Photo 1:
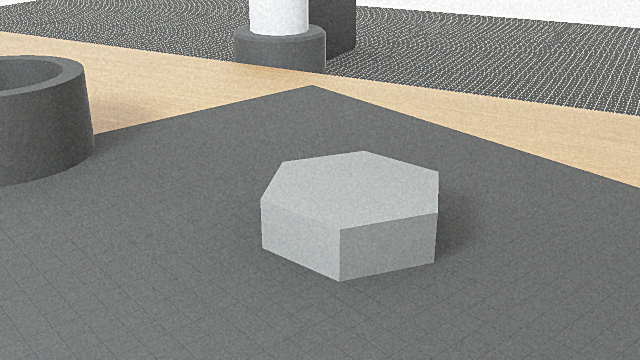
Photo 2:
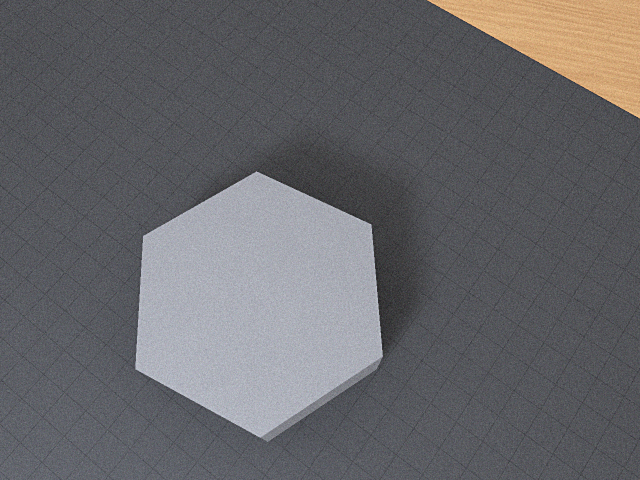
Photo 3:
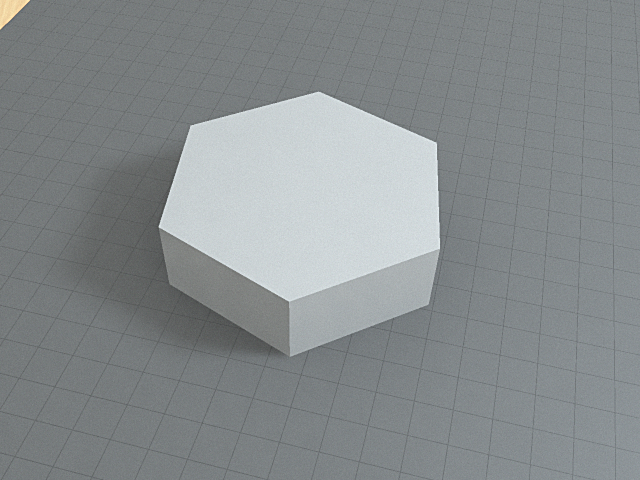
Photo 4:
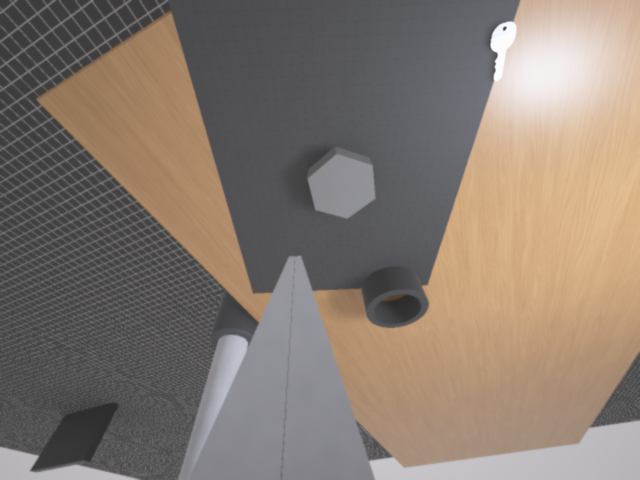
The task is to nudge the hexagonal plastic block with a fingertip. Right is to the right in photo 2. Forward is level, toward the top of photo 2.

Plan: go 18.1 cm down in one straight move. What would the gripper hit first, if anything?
Nothing
